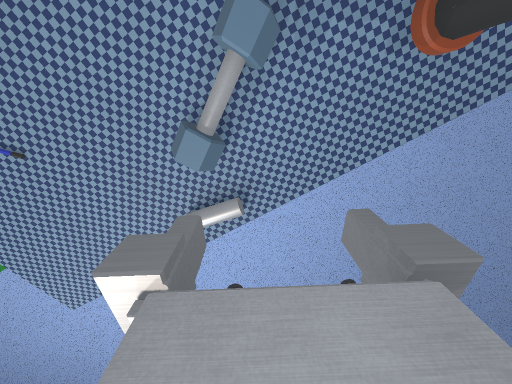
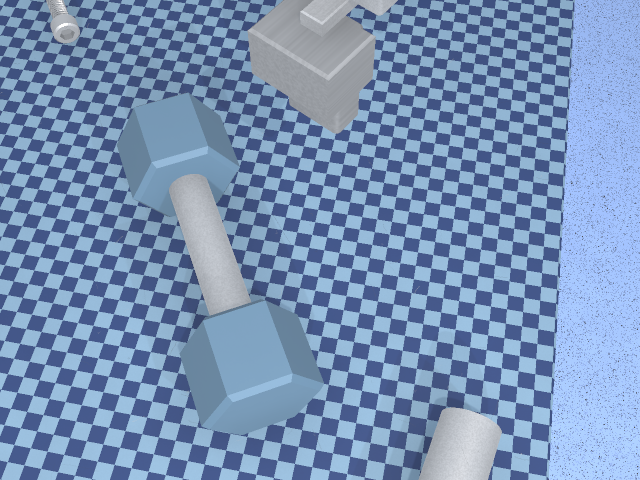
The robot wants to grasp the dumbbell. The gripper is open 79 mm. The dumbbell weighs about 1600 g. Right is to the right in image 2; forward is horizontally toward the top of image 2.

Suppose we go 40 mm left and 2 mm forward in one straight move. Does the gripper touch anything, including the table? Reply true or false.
false
